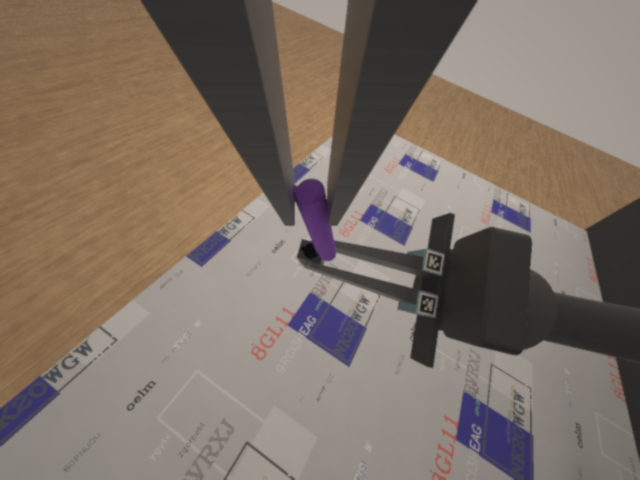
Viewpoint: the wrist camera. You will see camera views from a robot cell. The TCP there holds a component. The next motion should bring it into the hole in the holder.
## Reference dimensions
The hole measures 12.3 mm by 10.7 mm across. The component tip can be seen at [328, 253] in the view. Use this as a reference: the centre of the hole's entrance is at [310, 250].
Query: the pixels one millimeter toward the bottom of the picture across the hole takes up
1.5

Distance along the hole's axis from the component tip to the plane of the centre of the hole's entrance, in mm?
Can't tell exactly when looking along the axis: probably 0 to 16 mm. A side view would help.

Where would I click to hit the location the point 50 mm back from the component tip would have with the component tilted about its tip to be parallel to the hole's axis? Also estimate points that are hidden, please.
[330, 232]

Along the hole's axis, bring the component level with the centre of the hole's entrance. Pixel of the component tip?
[327, 255]

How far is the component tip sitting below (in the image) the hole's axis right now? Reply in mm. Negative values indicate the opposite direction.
+3

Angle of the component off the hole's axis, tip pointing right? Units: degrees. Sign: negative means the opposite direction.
+6

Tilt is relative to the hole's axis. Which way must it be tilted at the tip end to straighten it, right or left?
left

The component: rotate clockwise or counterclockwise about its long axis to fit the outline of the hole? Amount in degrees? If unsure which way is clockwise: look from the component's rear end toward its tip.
0°

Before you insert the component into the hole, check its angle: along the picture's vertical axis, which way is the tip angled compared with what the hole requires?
Down

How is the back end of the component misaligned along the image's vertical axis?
Tilted up
